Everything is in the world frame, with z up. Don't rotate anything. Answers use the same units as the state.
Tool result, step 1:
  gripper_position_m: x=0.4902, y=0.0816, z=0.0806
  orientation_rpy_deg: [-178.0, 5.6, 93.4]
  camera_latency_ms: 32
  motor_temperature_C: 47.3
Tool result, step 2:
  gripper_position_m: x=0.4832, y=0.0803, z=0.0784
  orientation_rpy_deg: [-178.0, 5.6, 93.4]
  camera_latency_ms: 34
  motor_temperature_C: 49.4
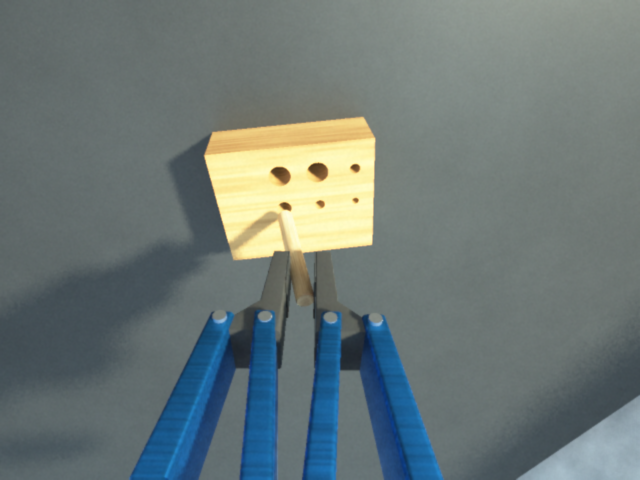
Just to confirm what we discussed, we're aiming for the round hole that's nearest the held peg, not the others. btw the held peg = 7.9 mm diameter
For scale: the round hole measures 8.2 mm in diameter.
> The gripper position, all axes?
x=0.4832, y=0.0803, z=0.0784
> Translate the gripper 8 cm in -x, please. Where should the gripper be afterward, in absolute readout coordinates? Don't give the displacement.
x=0.4032, y=0.0803, z=0.0784
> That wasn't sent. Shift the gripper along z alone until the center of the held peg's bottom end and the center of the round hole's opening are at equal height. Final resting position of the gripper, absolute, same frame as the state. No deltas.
x=0.4832, y=0.0803, z=0.0707
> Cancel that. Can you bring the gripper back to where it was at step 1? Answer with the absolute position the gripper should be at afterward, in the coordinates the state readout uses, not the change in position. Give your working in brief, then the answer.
Now at x=0.4832, y=0.0803, z=0.0784
Move by x=0.0070, y=0.0013, z=0.0022
x: 0.4832 + 0.0070 = 0.4902
y: 0.0803 + 0.0013 = 0.0816
z: 0.0784 + 0.0022 = 0.0806
Answer: x=0.4902, y=0.0816, z=0.0806
